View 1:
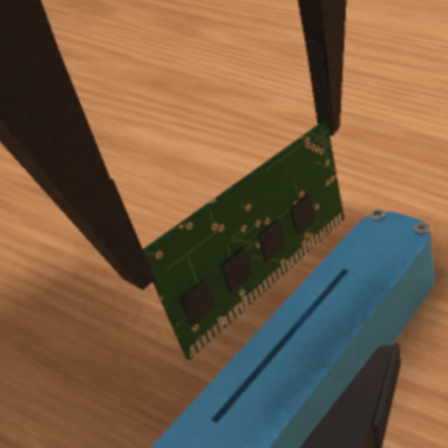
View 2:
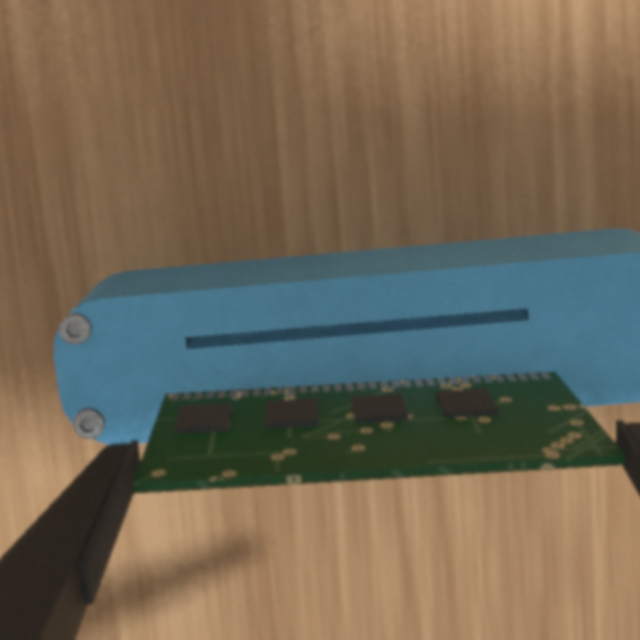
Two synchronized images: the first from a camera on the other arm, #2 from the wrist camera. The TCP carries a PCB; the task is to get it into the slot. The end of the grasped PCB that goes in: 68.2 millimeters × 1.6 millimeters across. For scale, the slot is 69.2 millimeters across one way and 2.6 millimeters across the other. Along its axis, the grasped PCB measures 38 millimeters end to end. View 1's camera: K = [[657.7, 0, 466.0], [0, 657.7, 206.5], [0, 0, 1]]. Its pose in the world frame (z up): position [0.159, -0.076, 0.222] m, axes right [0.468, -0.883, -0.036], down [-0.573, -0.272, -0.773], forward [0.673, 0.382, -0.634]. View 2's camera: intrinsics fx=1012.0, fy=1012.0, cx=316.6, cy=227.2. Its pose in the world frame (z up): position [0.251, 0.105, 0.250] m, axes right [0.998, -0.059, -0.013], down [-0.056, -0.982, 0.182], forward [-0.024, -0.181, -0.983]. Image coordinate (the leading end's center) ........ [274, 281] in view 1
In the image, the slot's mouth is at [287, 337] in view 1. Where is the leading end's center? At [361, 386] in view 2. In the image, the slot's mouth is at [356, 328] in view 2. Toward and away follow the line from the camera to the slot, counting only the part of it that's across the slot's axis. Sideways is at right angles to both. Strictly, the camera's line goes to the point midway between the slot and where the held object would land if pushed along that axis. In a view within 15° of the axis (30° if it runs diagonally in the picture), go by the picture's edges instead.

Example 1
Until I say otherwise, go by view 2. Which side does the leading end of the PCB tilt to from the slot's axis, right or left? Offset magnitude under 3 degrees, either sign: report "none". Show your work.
Leading end at [361, 386]
30 mm back along its center line: [375, 452]
If it were straight, that would be at [367, 455]
The difference has a component of 8.5 px right
At about 6.87 px/mm, that's 8.5 / 6.87 = 1.2 mm
Its back end leans asin(1.2 / 30) = 2° that way, so its leading end points left
Answer: none

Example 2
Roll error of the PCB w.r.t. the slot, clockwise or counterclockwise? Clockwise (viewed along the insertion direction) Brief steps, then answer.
Across its leading end, its midline runs from [173, 396] to [547, 375]
Matched to the slot, that would run from [174, 404] to [547, 368]
So it's rolled about 2° clockwise
Answer: Clockwise

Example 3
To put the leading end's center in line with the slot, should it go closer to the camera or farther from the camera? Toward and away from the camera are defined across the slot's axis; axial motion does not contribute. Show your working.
View 2: leading end at [361, 386], slot at [356, 328]
View 1: leading end at [274, 281], slot at [287, 337]
Let g be the gap along the axis, d the offset away from view 2's camera, and s the offset to the right in view 2
s ≈ -0.1 mm
In view 2 it looks 10.0 mm out along the axis: 0.28 g + 0.96 d = 10.0
In view 1 it looks 17.2 mm out along the axis: 0.68 g - 0.57 d + 0.46 s = 17.2
Solving: g = 27.4 mm, d = 2.4 mm
Answer: Closer

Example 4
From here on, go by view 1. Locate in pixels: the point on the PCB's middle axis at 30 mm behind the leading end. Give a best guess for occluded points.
[252, 201]

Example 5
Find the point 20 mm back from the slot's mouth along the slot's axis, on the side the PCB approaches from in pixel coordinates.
[273, 295]

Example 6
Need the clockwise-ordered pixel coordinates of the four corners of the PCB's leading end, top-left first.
[189, 355], [338, 220], [342, 221], [193, 357]

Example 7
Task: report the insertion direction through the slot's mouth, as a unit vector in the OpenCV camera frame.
[0.04, 0.77, 0.63]

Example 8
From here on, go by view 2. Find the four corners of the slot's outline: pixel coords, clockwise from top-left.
[187, 337], [526, 308], [526, 320], [188, 349]

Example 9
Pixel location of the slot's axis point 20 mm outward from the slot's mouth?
[359, 359]

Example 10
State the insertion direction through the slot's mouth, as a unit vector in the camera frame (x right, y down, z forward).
[0.01, -0.18, 0.98]

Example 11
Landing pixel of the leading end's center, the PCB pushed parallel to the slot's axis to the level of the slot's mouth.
[357, 340]

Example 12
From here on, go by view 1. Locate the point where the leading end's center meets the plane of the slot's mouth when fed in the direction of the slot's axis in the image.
[292, 339]

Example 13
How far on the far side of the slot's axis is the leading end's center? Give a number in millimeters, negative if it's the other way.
-1.9

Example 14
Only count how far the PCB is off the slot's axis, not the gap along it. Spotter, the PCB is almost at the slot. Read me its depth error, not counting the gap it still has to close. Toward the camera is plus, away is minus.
+1.9 mm

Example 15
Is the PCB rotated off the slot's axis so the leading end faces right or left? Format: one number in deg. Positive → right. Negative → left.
-1

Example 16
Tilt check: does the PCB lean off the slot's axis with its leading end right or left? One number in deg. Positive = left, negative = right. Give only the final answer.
1

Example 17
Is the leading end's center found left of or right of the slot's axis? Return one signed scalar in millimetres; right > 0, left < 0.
1.5

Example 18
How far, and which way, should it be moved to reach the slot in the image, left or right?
1.5 mm left
